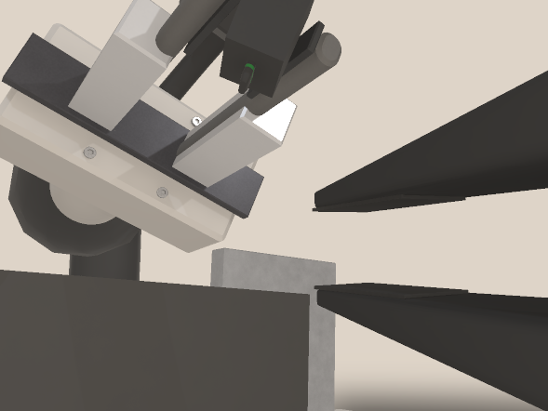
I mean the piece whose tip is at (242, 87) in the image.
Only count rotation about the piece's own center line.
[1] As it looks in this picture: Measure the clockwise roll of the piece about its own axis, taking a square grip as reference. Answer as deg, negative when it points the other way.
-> -22
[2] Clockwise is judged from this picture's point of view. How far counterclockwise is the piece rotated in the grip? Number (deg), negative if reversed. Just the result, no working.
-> 22
